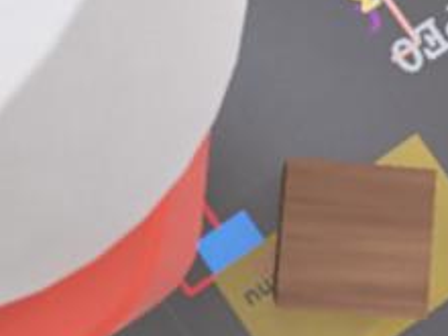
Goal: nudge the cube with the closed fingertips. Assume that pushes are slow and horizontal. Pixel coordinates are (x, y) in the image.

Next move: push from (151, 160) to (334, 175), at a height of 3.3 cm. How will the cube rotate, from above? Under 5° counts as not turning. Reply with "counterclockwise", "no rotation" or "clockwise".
clockwise

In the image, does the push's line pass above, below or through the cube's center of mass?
Above it

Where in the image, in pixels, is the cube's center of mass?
(347, 237)

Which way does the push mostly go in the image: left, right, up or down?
right
